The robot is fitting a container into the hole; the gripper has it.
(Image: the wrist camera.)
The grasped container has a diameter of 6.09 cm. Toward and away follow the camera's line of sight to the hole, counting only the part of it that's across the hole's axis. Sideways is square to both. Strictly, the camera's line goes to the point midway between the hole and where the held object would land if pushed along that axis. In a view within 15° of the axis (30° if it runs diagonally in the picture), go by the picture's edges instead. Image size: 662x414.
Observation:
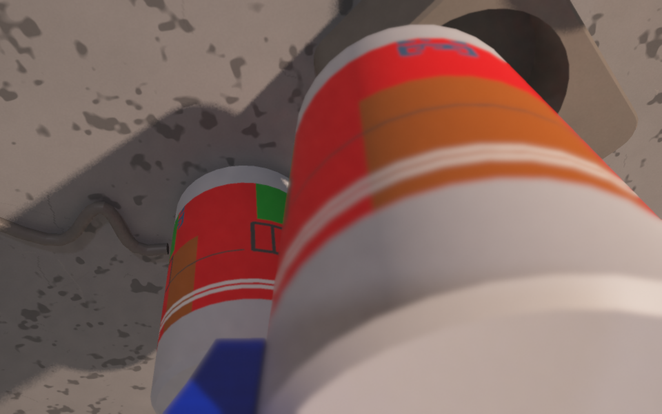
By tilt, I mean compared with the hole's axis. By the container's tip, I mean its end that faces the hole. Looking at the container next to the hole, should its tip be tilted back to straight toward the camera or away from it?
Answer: Its tip should be tilted back toward the camera.

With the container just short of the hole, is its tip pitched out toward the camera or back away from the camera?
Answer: Back away from the camera

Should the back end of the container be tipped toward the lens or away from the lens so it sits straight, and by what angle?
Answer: Away from the lens, 11°

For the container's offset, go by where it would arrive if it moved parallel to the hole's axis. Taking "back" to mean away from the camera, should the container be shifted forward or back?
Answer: back

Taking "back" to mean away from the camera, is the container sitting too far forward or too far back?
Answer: too far forward

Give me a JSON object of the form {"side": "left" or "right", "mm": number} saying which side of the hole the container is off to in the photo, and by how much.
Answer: {"side": "left", "mm": 20.7}

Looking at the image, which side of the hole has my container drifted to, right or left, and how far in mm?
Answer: Left, 20.7 mm

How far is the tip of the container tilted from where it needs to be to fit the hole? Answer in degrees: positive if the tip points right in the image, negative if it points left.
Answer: +2°
